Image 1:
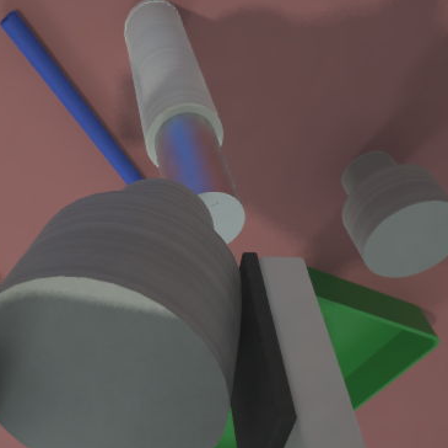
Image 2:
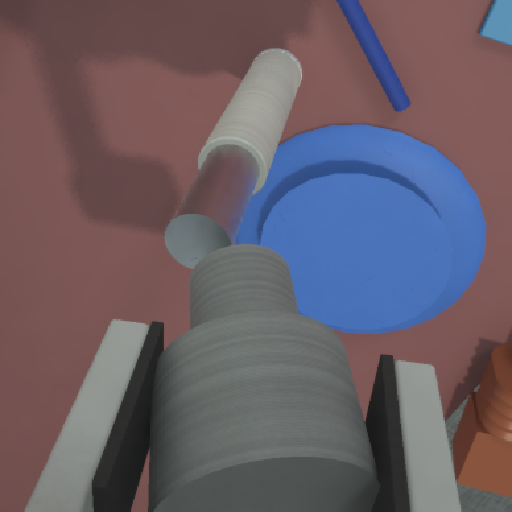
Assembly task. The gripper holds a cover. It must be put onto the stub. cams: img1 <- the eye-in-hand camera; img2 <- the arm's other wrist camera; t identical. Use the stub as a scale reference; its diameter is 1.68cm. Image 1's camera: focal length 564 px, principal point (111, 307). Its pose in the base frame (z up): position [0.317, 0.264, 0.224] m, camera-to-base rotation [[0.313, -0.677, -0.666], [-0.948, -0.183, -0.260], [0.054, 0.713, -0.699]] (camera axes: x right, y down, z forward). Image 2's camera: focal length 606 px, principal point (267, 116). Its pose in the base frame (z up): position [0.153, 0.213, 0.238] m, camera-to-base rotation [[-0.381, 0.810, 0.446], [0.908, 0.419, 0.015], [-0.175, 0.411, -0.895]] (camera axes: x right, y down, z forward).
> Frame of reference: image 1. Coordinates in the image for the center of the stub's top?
(208, 222)

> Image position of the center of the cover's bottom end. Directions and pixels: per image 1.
(158, 229)

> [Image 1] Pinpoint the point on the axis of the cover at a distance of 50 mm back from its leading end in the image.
(93, 388)

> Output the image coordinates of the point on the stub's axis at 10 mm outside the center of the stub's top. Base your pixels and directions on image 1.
(216, 251)

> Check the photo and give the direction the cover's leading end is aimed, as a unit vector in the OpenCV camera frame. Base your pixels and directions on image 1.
[0.26, -0.57, 0.78]

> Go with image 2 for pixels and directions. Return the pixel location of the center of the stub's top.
(197, 242)

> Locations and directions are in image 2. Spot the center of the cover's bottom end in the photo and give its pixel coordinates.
(240, 279)

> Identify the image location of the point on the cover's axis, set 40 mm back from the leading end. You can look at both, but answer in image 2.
(260, 452)

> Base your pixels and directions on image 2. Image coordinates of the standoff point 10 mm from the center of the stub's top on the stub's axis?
(185, 268)

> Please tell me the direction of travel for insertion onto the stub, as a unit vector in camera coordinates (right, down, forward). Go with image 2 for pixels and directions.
[0.17, -0.41, 0.89]

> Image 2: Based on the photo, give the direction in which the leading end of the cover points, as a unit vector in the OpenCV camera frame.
[-0.13, -0.57, 0.81]

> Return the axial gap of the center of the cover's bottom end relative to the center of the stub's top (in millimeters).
6.3 mm

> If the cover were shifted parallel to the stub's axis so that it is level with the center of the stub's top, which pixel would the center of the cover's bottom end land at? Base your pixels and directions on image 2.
(245, 262)

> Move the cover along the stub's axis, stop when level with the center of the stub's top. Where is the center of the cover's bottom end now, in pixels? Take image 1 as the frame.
(155, 212)

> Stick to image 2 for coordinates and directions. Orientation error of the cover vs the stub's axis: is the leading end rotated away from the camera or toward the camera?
toward

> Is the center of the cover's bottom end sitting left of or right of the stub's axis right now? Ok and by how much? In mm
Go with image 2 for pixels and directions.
right, 12.7 mm

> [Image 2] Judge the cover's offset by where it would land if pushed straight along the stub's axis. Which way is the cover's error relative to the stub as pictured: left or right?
Right

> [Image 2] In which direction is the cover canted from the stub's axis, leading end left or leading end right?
left

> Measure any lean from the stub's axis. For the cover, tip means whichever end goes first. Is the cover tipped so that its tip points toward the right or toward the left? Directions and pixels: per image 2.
Its tip points toward the left.
